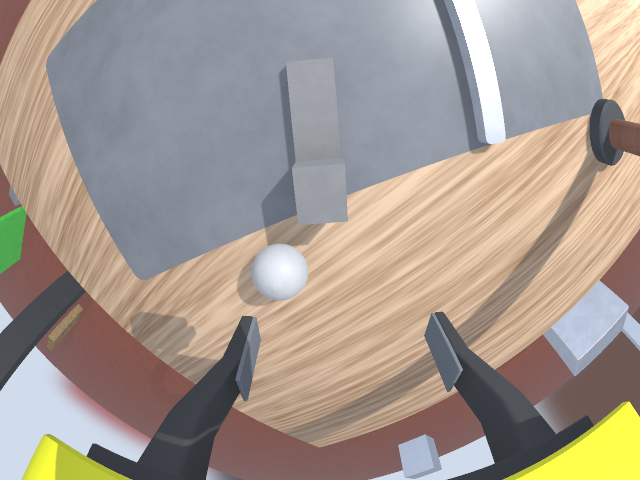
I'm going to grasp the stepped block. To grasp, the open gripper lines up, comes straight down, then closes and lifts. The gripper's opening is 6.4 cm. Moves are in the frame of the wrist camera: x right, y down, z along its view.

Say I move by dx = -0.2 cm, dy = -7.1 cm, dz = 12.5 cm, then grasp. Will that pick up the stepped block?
Yes

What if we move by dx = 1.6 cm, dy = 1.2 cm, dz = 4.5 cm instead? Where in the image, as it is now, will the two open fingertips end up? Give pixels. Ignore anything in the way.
(307, 322) and (421, 318)

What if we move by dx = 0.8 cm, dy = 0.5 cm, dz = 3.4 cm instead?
(290, 316) and (415, 313)

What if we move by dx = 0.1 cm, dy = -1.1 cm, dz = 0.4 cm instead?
(262, 297) and (427, 294)

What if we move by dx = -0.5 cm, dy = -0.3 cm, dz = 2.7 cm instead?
(261, 303) and (397, 302)

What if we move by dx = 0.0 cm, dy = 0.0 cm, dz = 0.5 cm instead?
(261, 324) and (422, 320)

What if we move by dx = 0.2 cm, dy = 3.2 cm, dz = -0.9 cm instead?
(264, 411) and (430, 403)

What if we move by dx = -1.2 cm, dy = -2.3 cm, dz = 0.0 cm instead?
(225, 265) and (400, 265)

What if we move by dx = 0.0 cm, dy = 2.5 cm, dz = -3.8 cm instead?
(238, 448) and (460, 434)
